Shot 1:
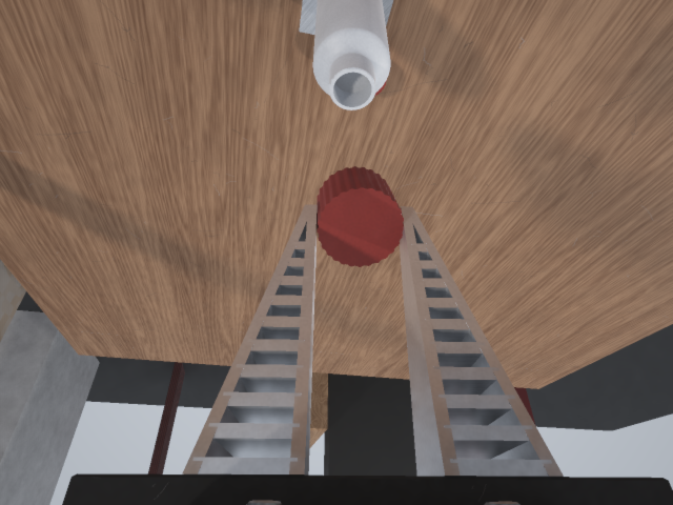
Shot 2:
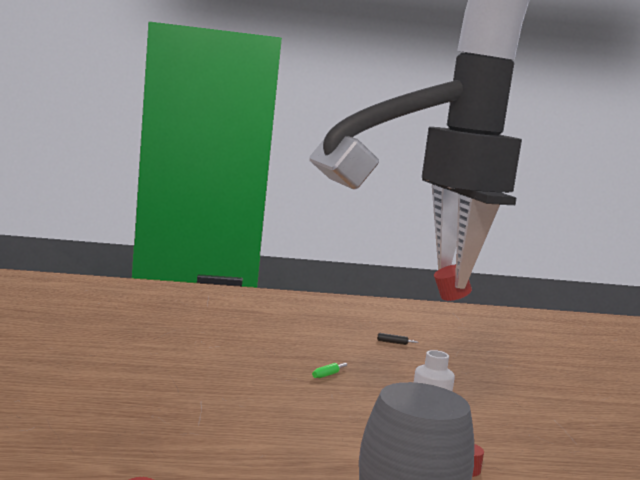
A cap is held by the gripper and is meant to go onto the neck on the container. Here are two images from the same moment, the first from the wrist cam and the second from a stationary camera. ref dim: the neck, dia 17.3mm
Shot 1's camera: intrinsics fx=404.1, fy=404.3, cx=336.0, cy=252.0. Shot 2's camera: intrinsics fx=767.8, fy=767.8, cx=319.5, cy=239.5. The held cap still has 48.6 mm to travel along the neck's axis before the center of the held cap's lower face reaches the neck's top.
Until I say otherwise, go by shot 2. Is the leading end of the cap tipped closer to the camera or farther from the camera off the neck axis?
Farther
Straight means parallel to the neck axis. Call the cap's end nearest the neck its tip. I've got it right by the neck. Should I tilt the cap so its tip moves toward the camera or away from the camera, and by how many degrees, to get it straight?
Tip toward the camera, 11°
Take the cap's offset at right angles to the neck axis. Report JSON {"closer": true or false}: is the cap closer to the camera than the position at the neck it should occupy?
{"closer": false}
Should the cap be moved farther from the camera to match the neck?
No
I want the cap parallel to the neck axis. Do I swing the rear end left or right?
Right
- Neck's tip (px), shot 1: (352,90)
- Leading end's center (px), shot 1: (354,203)
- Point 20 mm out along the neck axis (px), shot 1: (353,124)
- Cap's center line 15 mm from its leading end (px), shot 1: (359,223)
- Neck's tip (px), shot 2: (437,354)
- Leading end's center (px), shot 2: (456,293)
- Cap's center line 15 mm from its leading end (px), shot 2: (450,275)
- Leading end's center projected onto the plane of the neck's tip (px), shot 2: (447,354)
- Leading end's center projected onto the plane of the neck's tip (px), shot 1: (351,109)
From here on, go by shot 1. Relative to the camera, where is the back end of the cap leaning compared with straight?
Toward the camera
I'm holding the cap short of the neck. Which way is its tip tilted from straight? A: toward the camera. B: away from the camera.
B
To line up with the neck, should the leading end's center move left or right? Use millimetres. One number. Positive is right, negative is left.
0.6
